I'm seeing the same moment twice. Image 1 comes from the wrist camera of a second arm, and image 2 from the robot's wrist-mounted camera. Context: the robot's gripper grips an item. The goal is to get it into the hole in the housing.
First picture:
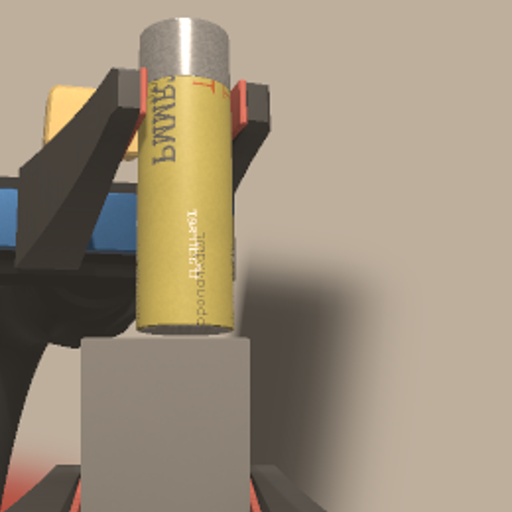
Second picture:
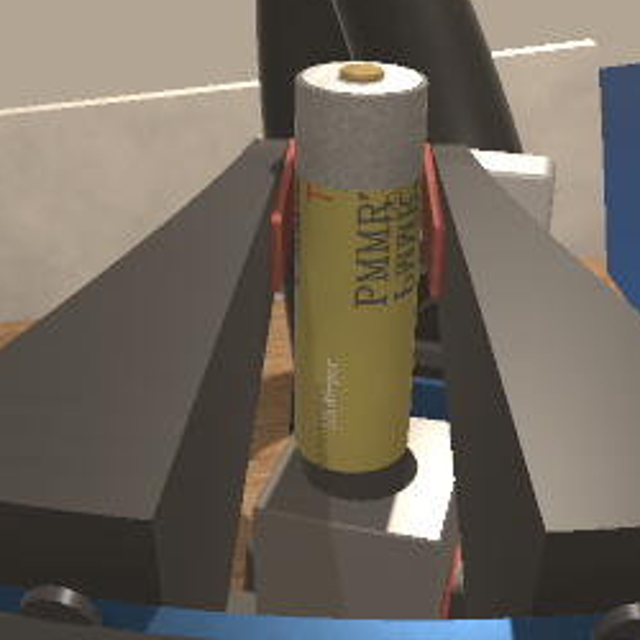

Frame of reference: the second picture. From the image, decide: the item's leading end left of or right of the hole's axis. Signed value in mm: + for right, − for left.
-1.6

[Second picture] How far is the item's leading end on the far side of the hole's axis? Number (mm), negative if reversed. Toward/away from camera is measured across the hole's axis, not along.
+4.1

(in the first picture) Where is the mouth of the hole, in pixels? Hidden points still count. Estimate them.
(173, 345)

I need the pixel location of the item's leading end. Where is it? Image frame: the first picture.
(185, 331)

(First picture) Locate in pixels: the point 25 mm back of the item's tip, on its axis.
(184, 218)

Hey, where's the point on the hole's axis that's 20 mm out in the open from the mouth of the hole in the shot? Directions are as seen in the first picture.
(173, 256)

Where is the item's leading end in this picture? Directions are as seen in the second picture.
(351, 439)

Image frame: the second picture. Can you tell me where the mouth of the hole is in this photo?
(359, 464)

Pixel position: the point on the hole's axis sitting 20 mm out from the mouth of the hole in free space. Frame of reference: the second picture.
(362, 375)

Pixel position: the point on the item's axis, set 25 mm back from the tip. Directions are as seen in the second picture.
(354, 325)

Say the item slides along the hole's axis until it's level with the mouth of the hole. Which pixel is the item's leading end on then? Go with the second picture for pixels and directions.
(351, 450)

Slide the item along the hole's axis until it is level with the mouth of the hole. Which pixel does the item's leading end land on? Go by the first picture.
(185, 344)

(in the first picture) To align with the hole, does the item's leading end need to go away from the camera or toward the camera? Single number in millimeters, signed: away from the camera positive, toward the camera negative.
+3.6

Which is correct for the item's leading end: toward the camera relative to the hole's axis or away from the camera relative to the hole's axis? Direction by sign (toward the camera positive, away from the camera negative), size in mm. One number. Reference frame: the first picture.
+3.6
